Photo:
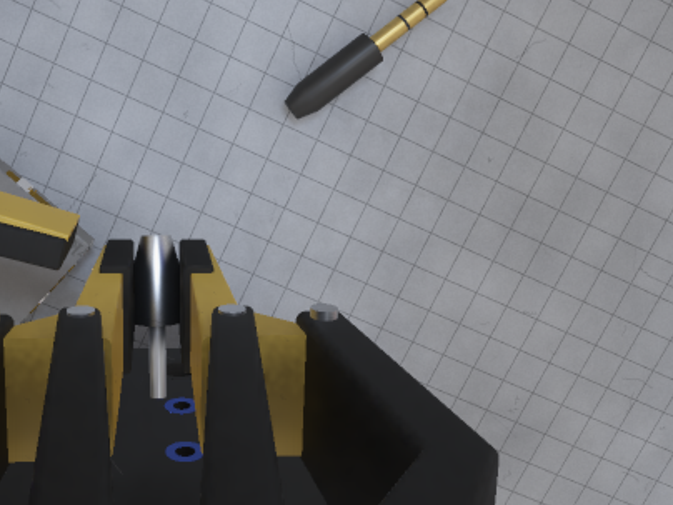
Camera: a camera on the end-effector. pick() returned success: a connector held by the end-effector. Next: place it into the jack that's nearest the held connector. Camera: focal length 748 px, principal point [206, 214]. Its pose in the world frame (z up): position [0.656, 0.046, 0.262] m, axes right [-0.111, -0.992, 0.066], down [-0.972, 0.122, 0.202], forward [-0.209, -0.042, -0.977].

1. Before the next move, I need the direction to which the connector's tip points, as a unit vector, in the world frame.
[-0.98, 0.11, 0.19]

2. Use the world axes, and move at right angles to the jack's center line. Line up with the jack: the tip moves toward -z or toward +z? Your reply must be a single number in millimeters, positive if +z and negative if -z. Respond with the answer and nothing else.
3.9

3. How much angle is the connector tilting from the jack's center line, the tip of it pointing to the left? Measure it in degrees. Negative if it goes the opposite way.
-1.0

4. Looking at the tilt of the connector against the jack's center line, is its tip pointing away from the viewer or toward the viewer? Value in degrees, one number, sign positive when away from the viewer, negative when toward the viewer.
-11.1

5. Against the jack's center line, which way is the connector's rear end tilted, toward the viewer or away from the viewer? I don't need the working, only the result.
away

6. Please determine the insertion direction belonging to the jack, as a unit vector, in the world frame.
[-0.99, 0.12, 0.00]

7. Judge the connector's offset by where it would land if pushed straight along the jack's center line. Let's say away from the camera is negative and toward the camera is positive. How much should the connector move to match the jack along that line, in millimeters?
+3.8 mm

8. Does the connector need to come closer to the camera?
Yes.
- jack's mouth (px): [185, 451]
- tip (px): [158, 398]
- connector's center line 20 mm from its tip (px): [157, 314]
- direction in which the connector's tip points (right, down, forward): [0.01, 1.00, 0.01]
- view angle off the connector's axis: 75.6 degrees
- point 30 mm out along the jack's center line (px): [186, 330]
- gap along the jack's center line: 11.6 mm
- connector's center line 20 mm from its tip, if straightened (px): [158, 318]
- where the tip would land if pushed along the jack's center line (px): [158, 443]
